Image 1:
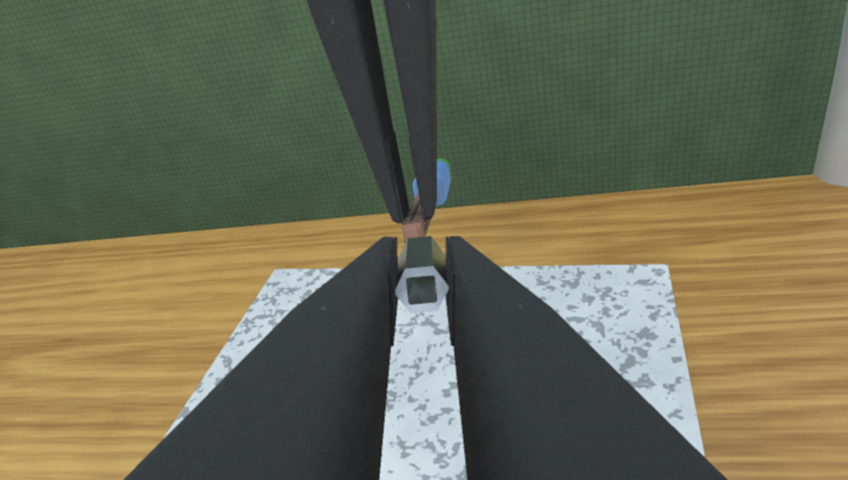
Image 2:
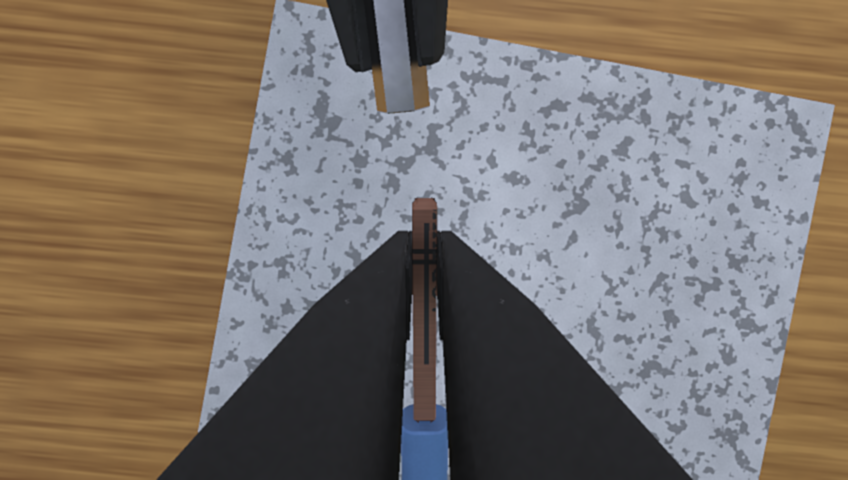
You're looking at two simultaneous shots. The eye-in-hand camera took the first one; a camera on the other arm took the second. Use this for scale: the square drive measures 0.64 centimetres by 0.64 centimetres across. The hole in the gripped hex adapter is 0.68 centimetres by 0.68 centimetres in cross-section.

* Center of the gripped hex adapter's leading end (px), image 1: (421, 256)
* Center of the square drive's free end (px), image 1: (412, 234)
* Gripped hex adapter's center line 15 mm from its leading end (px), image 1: (421, 274)
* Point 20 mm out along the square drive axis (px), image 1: (404, 255)
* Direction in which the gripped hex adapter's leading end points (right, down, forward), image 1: [-0.01, -0.28, 0.96]
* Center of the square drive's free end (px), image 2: (424, 199)
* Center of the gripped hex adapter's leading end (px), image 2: (403, 109)
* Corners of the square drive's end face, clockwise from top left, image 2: (414, 197), (434, 197), (435, 202), (414, 202)
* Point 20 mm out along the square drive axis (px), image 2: (424, 119)
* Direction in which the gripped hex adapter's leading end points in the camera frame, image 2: [0.10, 0.94, 0.34]
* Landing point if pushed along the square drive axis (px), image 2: (404, 199)
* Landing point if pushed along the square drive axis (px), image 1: (428, 233)

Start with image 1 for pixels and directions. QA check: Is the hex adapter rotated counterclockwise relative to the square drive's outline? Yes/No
No

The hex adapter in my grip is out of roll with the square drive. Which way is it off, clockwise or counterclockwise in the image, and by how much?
Clockwise, by 4°.

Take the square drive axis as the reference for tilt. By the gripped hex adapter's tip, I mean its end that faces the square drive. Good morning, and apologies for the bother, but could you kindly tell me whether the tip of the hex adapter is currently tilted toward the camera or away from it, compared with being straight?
Away

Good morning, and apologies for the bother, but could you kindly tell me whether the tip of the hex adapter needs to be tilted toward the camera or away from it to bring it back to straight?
Toward

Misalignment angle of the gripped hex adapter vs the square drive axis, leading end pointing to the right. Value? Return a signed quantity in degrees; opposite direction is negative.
-5

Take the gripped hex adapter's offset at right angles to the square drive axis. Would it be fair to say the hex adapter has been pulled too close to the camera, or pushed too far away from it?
pulled

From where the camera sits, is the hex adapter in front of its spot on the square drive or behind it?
in front

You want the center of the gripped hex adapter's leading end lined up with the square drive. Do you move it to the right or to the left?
Left

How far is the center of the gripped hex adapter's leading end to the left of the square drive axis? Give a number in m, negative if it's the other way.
-0.005
